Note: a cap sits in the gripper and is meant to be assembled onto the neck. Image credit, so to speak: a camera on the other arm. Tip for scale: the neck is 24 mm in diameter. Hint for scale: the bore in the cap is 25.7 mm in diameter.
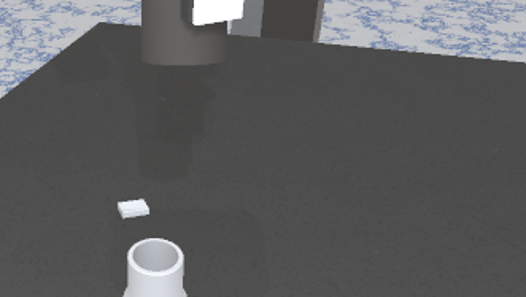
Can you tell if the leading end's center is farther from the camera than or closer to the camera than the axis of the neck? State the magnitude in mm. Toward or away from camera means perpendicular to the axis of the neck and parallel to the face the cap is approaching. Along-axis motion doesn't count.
Farther, 4.5 mm

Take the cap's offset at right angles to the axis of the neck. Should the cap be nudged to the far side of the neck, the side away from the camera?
No

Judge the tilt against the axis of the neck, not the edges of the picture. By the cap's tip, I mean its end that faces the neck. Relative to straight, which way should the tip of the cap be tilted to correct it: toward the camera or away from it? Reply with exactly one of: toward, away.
away

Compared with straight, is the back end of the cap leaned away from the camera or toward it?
Away from the camera

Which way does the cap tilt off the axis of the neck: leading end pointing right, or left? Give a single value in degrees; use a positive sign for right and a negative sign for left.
1
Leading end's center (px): (183, 61)
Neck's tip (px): (155, 255)
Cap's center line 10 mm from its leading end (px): (183, 33)
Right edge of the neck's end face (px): (182, 256)
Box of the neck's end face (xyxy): [128, 238, 182, 274]
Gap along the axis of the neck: 89.2 mm
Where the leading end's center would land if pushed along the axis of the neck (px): (178, 249)
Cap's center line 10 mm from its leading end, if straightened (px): (184, 35)
